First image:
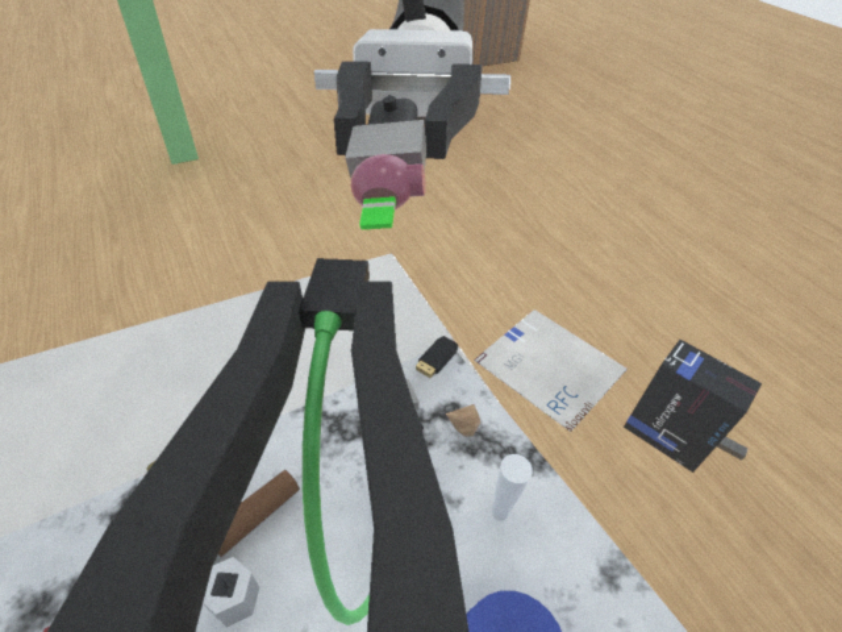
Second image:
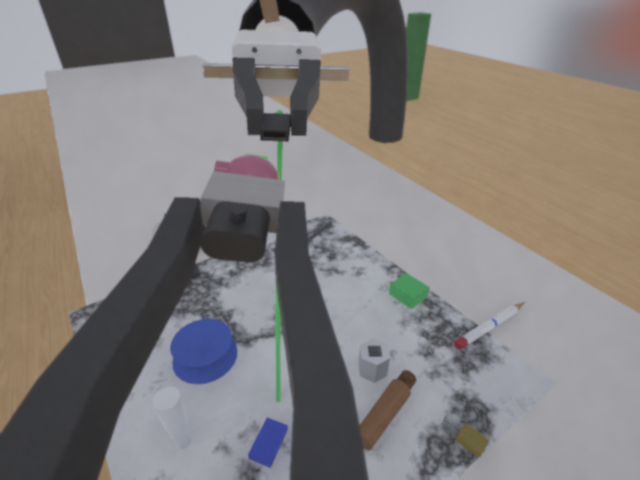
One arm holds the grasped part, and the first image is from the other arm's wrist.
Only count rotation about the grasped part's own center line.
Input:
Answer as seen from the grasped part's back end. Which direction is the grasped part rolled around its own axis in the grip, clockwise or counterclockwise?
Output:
Clockwise

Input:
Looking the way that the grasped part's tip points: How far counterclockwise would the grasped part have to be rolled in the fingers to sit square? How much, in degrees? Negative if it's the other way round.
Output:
7

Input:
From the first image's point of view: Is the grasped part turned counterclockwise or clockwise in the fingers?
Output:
Counterclockwise

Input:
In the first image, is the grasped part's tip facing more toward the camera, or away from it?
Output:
Toward
